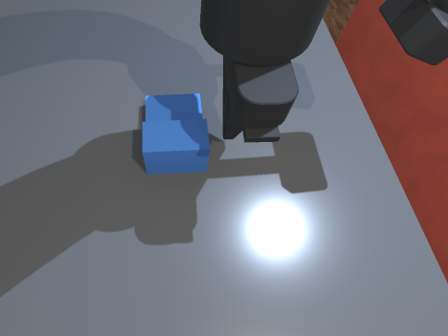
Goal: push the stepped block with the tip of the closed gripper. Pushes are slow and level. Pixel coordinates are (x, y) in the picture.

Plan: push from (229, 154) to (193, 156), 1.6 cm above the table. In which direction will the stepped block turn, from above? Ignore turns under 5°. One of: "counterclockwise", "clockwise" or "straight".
clockwise
